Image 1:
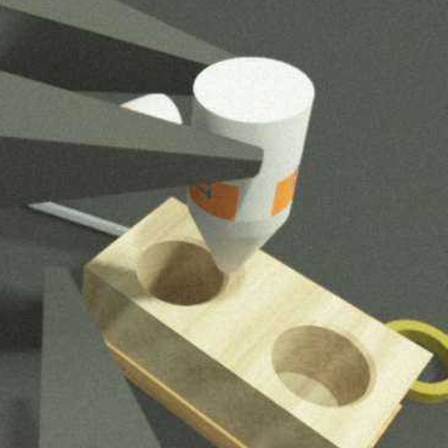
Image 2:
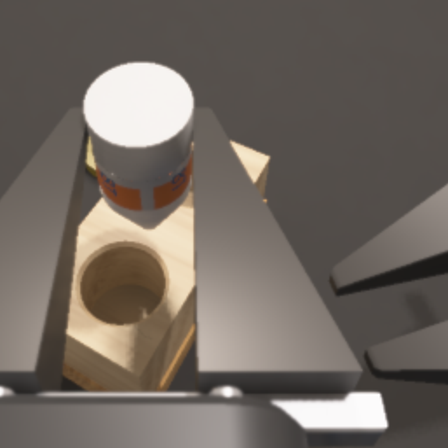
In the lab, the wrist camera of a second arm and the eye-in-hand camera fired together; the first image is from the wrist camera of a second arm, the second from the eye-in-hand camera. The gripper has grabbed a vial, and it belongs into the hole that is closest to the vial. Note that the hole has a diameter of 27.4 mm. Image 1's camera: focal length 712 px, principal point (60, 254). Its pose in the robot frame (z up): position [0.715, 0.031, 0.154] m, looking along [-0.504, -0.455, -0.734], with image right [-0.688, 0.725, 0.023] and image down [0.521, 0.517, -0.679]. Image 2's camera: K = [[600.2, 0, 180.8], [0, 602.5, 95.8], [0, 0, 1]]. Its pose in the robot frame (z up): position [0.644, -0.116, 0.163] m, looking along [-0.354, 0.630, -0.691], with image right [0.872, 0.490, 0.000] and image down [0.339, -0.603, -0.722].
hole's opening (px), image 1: (180, 269)
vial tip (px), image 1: (228, 265)
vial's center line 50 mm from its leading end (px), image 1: (248, 118)
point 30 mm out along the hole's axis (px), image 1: (196, 198)
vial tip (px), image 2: (149, 220)
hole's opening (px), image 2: (122, 281)
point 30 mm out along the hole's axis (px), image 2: (115, 227)
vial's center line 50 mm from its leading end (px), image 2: (140, 123)
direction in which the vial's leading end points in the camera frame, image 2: [0.00, 0.65, 0.76]
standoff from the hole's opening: 14.9 mm
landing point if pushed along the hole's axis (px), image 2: (151, 246)
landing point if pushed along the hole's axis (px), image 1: (219, 298)
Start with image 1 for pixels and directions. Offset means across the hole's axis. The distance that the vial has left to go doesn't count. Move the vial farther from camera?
Yes
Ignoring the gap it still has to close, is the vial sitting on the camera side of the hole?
Yes
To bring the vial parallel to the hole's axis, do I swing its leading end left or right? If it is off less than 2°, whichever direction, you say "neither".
left
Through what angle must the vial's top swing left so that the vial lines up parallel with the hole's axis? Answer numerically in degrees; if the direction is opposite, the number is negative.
-5.8
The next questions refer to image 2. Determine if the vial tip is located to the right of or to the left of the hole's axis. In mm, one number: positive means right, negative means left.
10.2
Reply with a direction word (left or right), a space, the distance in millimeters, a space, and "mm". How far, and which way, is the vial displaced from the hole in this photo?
right 10.2 mm
